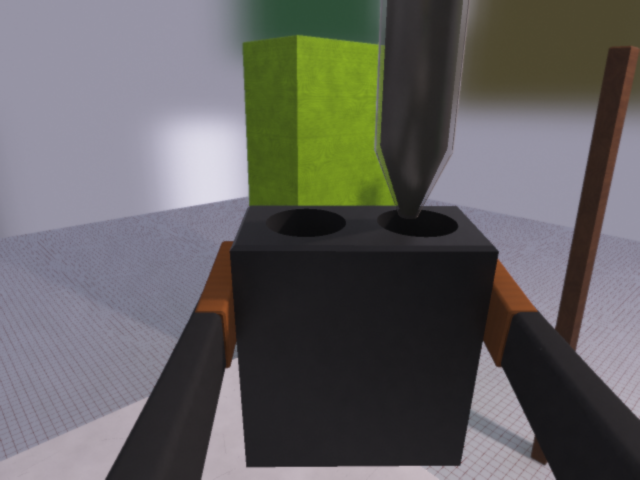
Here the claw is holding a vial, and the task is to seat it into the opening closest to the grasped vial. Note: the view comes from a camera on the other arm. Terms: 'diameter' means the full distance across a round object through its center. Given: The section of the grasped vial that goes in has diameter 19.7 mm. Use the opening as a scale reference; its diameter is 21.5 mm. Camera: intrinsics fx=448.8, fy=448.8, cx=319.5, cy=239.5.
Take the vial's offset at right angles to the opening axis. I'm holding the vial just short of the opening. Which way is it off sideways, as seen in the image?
Left.
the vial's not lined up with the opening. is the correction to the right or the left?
to the right
